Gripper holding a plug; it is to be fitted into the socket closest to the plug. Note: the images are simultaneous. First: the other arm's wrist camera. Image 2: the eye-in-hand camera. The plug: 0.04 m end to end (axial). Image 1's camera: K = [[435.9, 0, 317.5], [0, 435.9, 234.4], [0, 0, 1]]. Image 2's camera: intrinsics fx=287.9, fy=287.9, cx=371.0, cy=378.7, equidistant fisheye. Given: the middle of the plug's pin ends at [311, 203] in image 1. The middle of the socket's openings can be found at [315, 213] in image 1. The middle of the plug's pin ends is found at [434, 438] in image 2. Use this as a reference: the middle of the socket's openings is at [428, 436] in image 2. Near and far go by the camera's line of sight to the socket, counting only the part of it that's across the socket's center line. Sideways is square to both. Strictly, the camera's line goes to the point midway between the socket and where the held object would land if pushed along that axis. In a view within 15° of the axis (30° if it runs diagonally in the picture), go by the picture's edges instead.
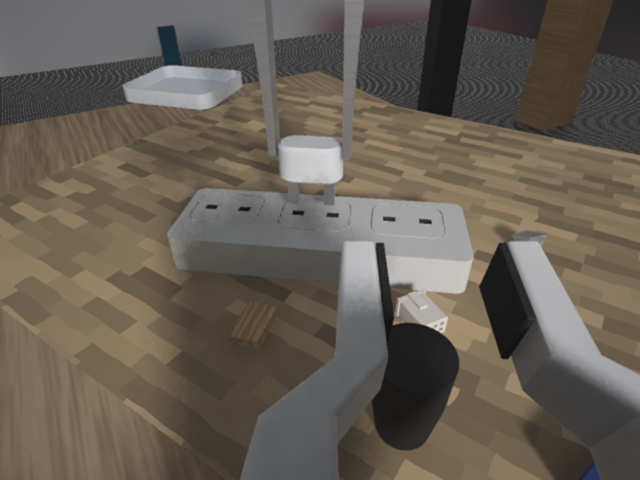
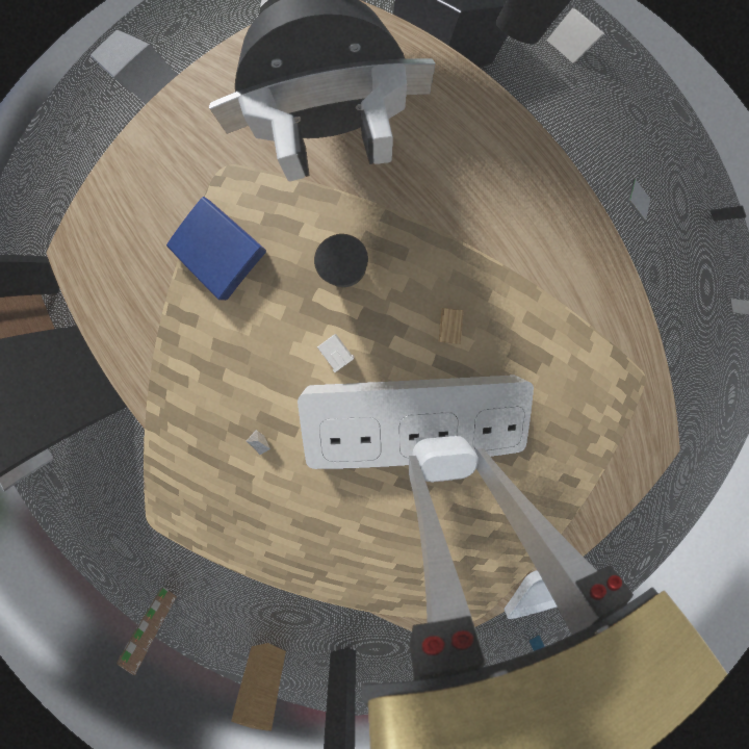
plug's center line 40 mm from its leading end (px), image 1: [310, 142]
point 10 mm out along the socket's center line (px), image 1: [315, 200]
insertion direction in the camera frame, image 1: [0.01, 0.81, 0.58]
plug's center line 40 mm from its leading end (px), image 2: [449, 467]
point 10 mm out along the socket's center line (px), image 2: [431, 441]
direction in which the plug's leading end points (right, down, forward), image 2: [-0.02, -0.23, 0.97]
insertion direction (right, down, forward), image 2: [-0.02, -0.23, 0.97]
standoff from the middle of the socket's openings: 8.9 mm
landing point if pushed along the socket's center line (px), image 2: [431, 433]
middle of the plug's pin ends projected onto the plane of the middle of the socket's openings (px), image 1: [312, 215]

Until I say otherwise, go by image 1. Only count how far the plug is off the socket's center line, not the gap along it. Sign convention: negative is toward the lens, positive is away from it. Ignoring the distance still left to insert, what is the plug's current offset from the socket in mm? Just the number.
-1.4

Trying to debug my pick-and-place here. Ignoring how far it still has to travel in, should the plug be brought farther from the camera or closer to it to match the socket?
Farther

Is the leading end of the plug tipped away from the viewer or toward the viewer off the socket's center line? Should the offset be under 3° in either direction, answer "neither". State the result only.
neither

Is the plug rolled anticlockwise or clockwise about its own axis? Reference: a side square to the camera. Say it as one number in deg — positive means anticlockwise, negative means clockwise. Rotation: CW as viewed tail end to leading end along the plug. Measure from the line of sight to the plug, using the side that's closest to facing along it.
-9

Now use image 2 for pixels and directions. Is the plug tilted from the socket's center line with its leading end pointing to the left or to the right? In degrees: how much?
0°
